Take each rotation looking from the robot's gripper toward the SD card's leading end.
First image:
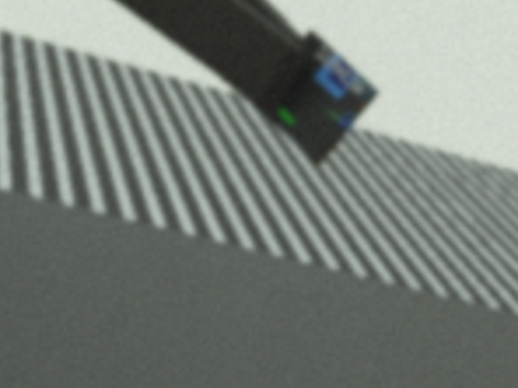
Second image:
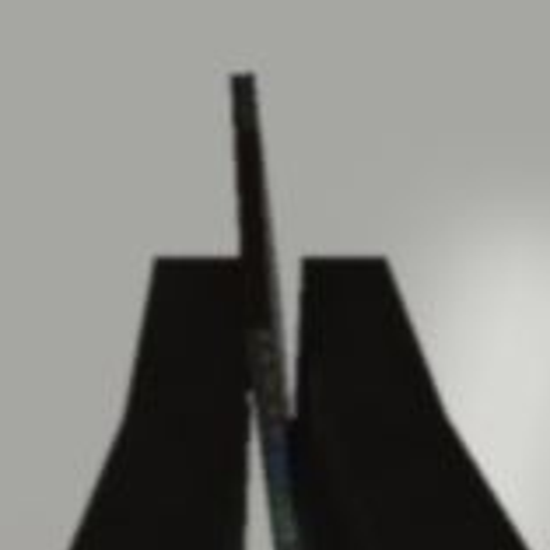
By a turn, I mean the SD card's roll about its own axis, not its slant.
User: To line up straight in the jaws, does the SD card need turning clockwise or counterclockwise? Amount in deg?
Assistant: Clockwise, 7.8°

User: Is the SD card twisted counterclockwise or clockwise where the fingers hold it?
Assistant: Counterclockwise
